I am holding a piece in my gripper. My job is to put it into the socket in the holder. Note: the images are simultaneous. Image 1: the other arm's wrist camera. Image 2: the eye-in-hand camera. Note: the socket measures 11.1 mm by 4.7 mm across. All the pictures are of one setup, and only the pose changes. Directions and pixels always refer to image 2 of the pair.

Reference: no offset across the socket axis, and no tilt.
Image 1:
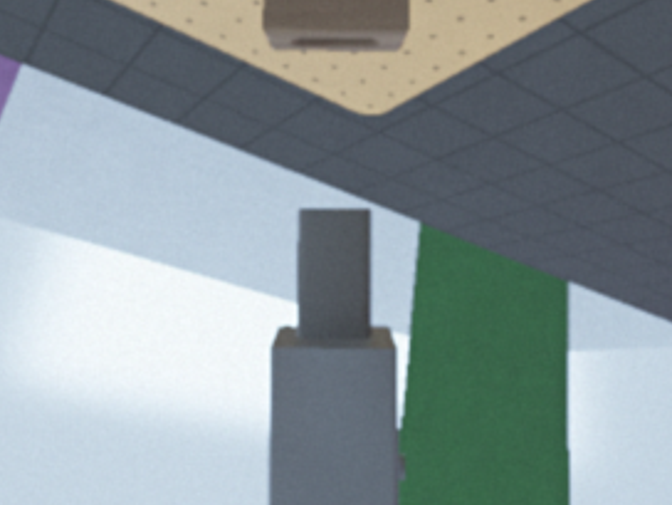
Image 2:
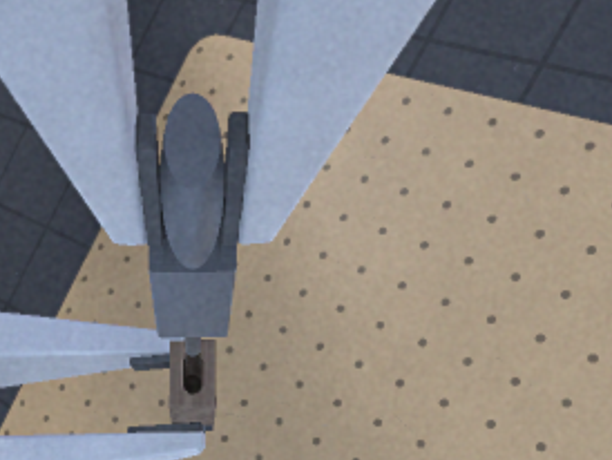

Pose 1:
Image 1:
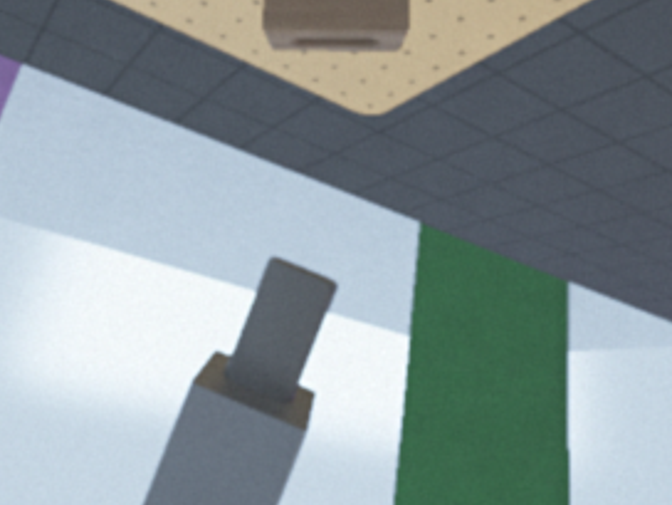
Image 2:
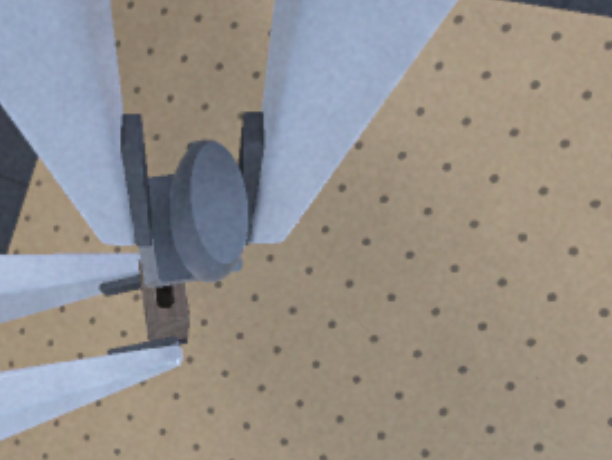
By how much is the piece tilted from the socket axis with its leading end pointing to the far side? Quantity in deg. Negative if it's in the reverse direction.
21
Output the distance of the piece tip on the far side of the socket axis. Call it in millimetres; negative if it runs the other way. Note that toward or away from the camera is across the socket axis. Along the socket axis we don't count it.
-4
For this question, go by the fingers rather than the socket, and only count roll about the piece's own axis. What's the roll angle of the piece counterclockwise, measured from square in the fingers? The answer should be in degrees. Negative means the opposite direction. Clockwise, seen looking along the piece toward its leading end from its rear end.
9
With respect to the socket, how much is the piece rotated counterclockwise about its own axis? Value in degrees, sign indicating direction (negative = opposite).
2
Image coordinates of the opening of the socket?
[163, 288]

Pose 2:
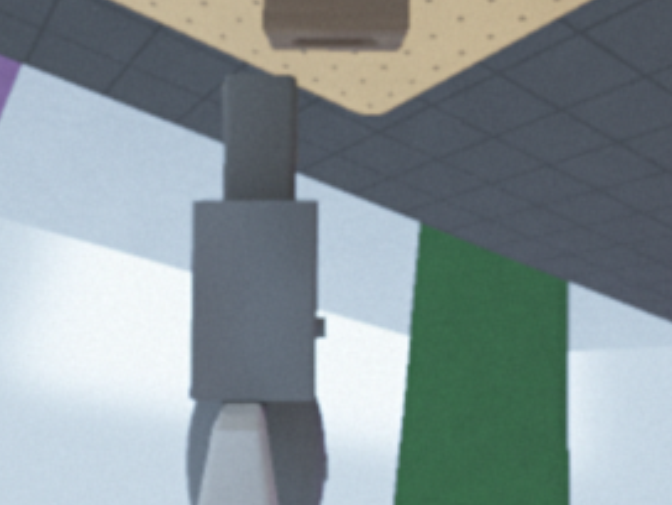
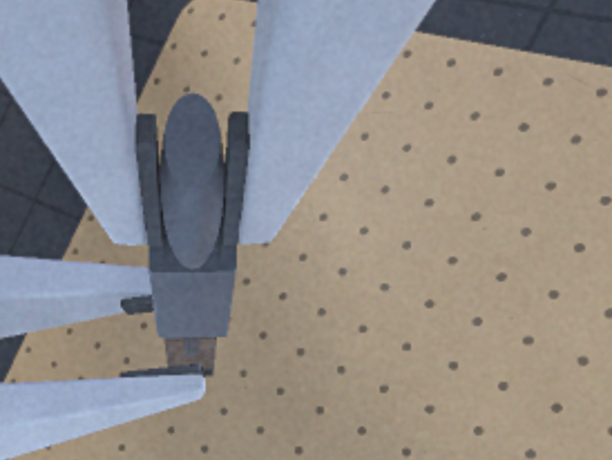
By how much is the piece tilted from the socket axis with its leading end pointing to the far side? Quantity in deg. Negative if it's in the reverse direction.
0
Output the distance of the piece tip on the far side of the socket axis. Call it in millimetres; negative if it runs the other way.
-10
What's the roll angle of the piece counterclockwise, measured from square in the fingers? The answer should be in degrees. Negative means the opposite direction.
0
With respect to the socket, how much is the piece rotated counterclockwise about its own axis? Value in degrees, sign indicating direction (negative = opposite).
-1
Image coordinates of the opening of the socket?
[189, 304]

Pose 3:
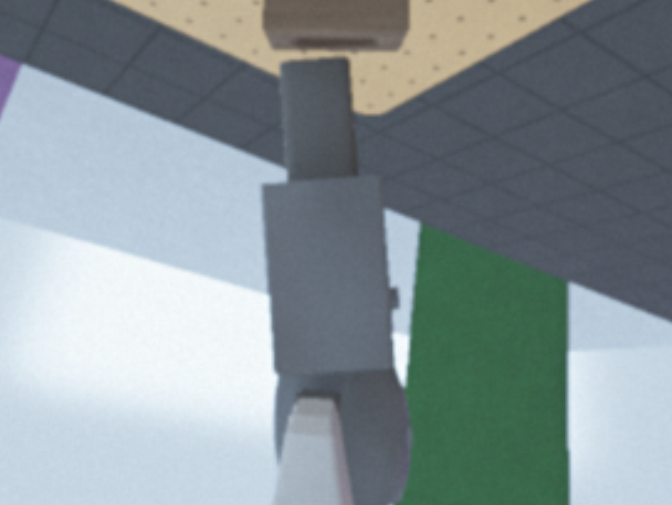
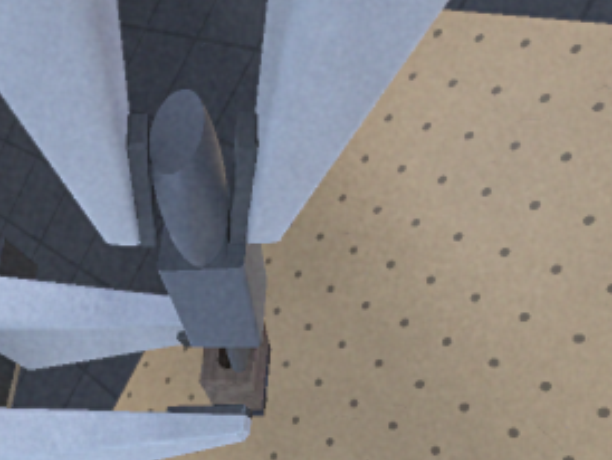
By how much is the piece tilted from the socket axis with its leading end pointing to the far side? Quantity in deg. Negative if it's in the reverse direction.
-4
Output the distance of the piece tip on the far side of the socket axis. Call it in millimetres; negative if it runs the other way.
-4
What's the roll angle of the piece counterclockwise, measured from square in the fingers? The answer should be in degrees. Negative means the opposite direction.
-7
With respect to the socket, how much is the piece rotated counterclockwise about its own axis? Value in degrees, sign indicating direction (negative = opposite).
2
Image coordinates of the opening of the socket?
[229, 343]

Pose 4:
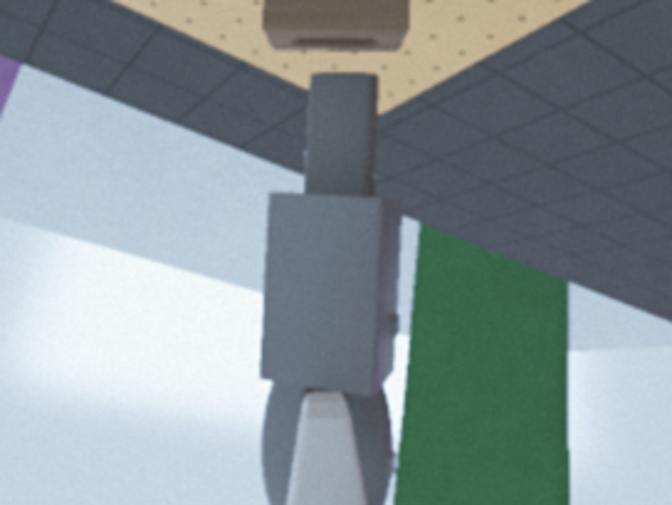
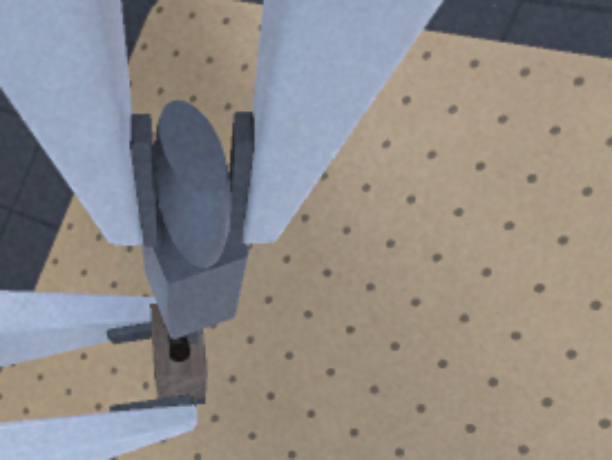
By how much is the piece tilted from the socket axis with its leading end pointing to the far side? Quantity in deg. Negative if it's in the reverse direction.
3
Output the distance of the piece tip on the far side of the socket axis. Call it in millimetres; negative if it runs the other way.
1
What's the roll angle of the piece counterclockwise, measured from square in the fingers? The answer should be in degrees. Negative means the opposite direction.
21
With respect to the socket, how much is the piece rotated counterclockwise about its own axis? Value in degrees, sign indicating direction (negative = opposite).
17
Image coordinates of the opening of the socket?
[178, 337]
